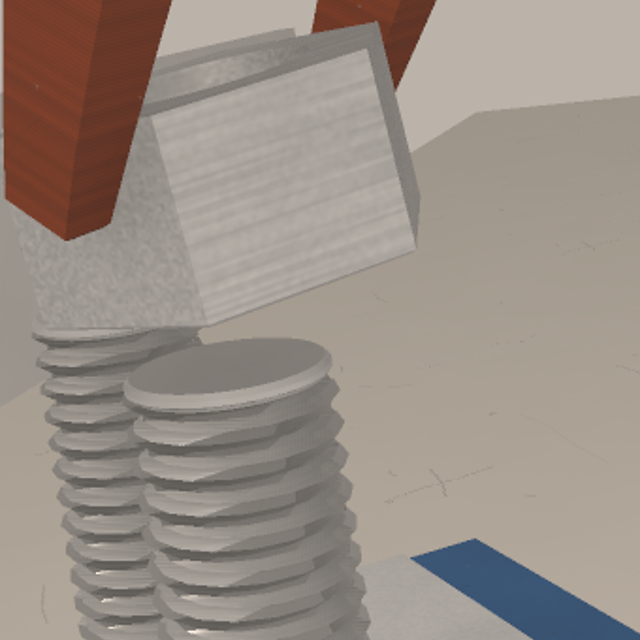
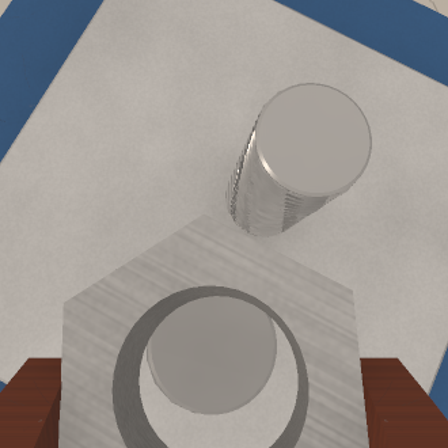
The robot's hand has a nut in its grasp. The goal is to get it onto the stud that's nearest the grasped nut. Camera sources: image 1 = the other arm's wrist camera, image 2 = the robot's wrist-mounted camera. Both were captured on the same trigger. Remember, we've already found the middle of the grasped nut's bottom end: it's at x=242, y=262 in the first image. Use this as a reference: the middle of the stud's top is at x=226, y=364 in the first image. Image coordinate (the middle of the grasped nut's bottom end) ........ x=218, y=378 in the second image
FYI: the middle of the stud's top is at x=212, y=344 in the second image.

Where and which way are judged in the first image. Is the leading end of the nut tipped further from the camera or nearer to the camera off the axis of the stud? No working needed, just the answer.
Further

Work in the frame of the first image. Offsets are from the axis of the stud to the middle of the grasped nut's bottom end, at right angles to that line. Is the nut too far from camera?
No

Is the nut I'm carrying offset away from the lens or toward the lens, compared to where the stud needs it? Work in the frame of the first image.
It's offset toward the lens.

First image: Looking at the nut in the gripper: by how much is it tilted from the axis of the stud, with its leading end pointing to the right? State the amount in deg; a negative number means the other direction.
6.8

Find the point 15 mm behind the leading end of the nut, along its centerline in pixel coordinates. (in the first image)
x=198, y=100

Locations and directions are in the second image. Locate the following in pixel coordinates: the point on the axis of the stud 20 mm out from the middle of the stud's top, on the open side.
x=222, y=354

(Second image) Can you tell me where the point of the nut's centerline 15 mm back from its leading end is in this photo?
x=210, y=385

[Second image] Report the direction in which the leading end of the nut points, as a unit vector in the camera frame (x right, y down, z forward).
[0.06, 0.32, 0.95]

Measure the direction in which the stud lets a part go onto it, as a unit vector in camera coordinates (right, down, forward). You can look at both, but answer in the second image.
[-0.06, 0.27, 0.96]

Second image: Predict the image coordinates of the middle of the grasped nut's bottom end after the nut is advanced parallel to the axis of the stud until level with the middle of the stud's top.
x=213, y=370

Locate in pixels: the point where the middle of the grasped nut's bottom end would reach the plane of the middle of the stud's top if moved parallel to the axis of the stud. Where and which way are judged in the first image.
x=257, y=366
